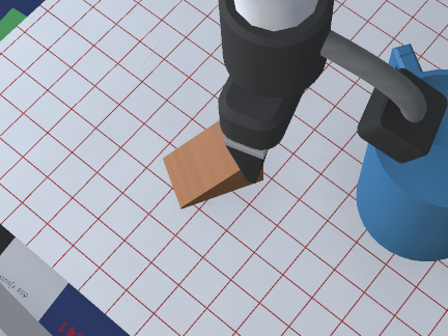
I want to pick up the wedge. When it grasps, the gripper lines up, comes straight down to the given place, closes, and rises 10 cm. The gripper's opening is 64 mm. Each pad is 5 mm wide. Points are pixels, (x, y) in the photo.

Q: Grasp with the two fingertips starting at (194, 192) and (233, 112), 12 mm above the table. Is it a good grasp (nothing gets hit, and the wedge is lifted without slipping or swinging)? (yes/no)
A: no
